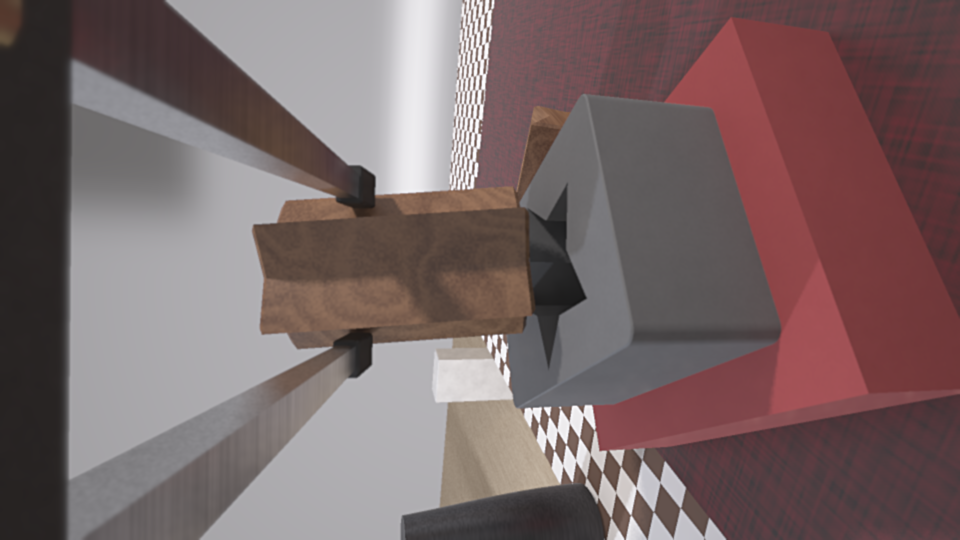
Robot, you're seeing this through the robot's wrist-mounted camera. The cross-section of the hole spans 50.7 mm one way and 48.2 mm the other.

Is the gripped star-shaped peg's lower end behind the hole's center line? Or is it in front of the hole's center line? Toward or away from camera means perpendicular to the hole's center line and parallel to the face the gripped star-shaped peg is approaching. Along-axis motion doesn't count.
behind

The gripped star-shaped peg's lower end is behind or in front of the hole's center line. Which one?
behind

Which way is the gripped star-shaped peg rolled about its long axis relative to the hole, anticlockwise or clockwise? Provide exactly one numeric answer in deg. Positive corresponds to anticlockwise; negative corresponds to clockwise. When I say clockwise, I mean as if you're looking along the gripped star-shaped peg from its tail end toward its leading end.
-25.0

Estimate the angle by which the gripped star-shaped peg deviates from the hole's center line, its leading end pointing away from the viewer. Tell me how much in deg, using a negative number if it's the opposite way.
-11.8

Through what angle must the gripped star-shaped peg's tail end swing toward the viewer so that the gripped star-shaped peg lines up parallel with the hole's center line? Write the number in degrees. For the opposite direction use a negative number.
11.8

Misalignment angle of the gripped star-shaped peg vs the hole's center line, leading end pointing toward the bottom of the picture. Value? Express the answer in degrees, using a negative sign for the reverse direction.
-5.1

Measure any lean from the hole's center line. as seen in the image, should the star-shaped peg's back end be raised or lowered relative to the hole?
it should be raised.
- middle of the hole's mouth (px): [546, 272]
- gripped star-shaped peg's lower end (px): [524, 260]
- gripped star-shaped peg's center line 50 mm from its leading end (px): [344, 272]
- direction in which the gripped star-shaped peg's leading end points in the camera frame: [1.00, -0.07, 0.03]
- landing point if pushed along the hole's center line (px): [542, 260]
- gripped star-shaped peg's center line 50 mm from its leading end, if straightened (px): [339, 255]
